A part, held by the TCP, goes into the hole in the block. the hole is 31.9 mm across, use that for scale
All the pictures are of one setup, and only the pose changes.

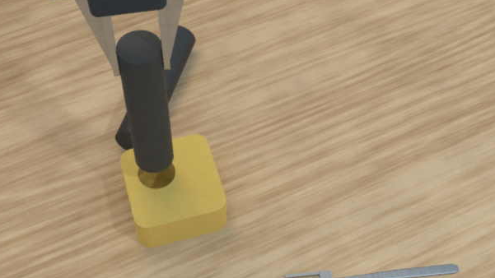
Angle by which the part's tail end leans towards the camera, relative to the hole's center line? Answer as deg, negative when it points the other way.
0
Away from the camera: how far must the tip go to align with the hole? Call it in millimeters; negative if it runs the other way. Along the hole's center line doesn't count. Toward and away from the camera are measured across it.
0.0
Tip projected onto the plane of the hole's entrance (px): [156, 172]

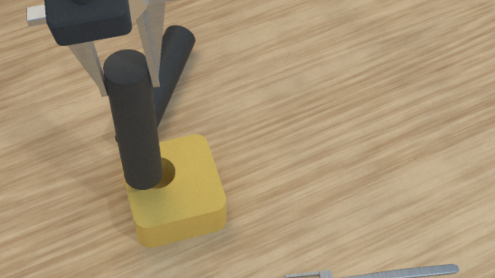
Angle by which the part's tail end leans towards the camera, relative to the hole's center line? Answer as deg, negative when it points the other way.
0
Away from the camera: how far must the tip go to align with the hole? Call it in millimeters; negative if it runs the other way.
10.0
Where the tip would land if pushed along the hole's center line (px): [145, 184]

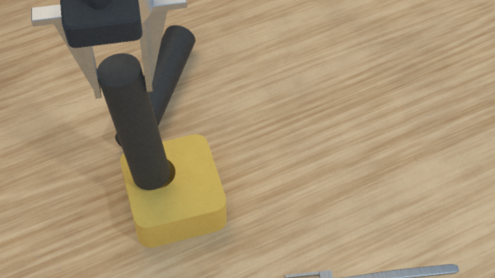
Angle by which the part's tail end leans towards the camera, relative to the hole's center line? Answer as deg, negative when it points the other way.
-1
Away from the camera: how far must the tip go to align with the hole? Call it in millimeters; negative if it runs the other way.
3.8
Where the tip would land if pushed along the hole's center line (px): [151, 177]

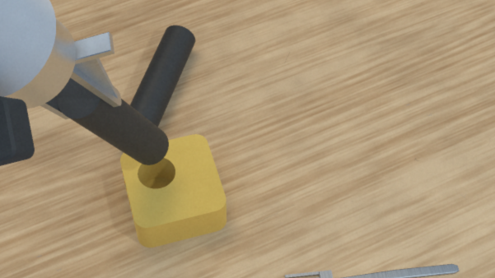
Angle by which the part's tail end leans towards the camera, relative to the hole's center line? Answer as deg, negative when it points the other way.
17
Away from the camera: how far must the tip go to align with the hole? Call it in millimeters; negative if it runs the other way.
-3.0
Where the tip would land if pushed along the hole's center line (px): [153, 170]

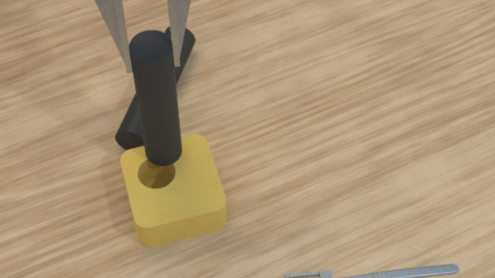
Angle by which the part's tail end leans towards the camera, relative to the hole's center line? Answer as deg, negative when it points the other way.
0
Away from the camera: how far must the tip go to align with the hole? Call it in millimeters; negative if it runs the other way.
-21.2
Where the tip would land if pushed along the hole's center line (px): [163, 150]

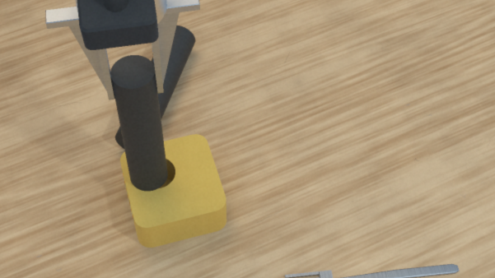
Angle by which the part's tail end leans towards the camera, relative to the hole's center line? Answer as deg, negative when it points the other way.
0
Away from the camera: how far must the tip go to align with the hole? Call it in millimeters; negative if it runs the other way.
1.4
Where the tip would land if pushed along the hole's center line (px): [148, 175]

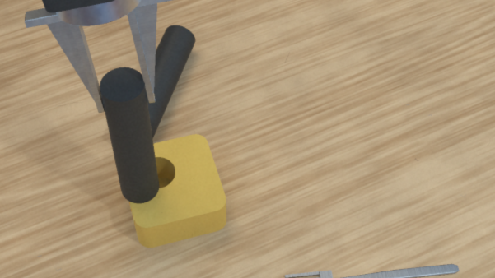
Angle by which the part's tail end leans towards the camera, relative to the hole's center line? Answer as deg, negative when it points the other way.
0
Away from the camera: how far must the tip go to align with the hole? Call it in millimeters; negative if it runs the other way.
11.5
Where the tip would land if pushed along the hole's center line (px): [140, 187]

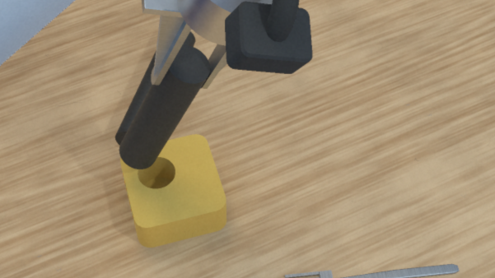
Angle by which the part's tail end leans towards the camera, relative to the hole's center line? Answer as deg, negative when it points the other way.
10
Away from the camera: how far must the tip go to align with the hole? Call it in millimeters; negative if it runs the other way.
-6.5
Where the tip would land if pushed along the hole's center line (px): [140, 168]
